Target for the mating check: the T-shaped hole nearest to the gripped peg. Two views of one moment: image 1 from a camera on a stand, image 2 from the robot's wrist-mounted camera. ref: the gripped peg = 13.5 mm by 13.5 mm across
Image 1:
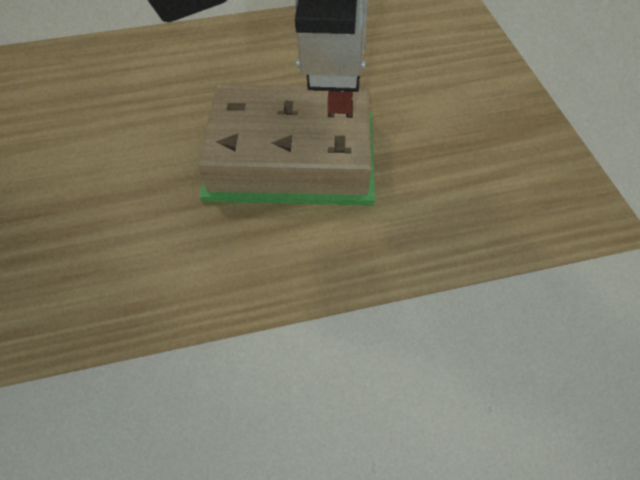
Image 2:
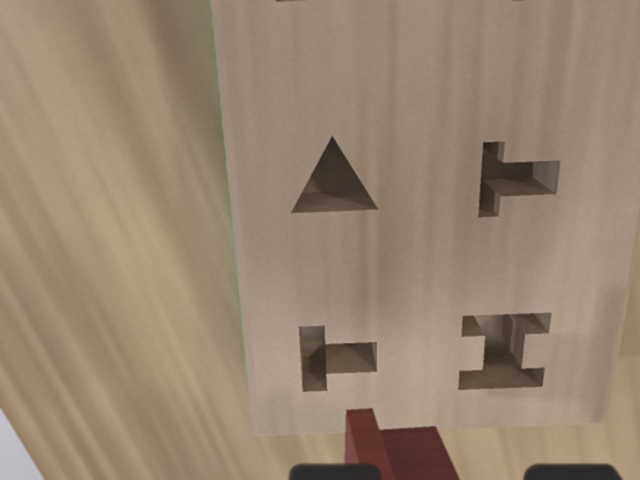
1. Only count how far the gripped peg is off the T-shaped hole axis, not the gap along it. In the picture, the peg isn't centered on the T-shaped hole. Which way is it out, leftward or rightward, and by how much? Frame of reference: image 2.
Rightward, 6.4 mm

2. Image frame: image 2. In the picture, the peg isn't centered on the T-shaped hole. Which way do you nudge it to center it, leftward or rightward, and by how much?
Leftward, 6.4 mm

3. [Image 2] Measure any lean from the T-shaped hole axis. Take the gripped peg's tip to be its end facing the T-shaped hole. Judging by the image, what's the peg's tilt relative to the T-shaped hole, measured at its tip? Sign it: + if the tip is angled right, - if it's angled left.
-5°

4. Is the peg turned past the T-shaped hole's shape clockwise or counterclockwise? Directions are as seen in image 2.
clockwise
